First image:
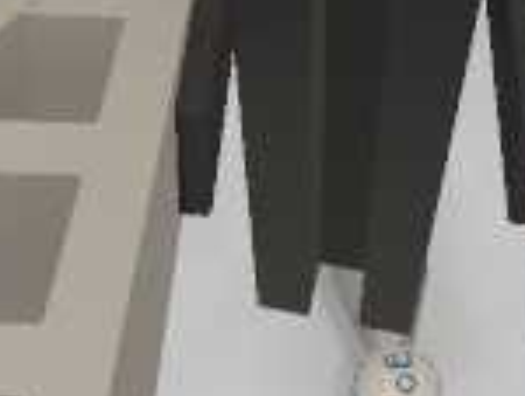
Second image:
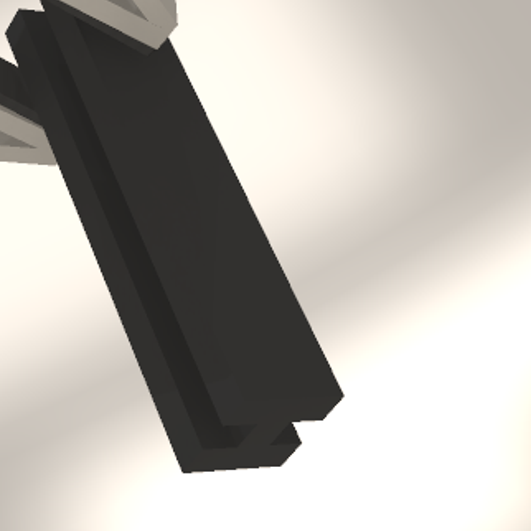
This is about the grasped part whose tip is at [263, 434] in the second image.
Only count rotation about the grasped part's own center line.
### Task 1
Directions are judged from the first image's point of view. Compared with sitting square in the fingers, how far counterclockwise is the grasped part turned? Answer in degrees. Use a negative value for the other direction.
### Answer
-9
